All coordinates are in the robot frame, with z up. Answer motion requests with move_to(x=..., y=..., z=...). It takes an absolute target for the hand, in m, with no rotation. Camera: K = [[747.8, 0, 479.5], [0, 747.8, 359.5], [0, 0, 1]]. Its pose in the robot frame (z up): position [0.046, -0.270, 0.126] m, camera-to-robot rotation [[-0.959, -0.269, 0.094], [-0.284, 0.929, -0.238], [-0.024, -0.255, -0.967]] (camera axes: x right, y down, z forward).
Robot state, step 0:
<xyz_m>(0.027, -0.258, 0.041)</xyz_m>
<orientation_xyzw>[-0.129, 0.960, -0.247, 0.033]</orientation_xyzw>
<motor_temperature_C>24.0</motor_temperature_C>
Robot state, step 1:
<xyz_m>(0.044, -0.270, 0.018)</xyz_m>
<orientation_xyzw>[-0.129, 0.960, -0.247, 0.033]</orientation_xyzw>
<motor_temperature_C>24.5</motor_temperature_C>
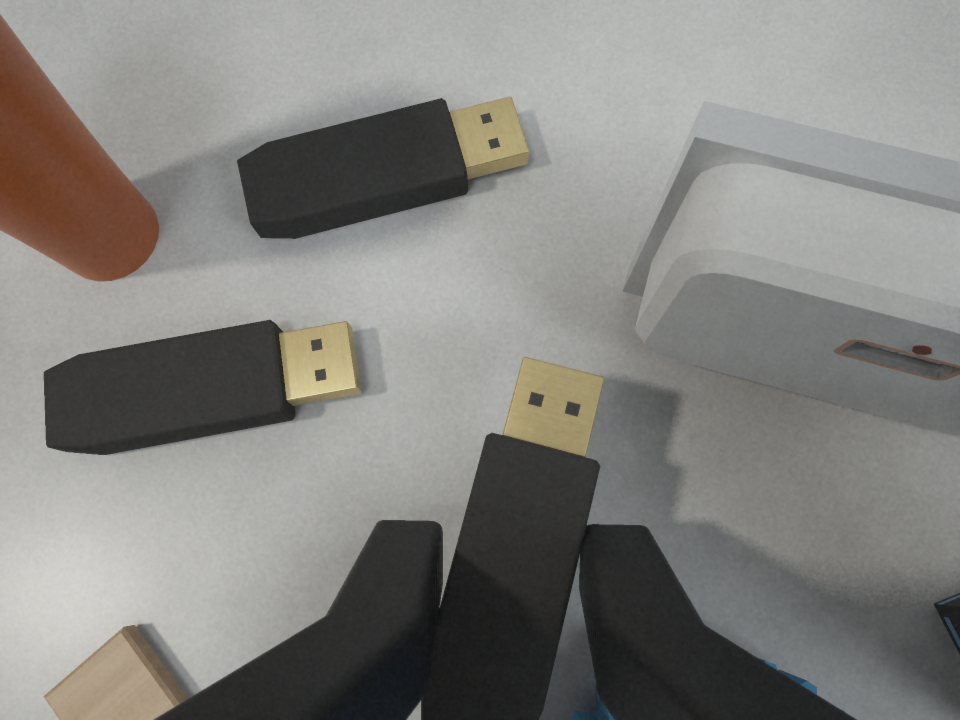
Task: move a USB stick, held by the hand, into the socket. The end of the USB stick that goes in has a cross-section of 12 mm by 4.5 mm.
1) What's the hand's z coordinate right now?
0.018

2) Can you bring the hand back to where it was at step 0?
move_to(x=0.027, y=-0.258, z=0.041)

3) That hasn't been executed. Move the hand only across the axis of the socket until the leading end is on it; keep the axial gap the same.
move_to(x=0.004, y=-0.270, z=0.032)
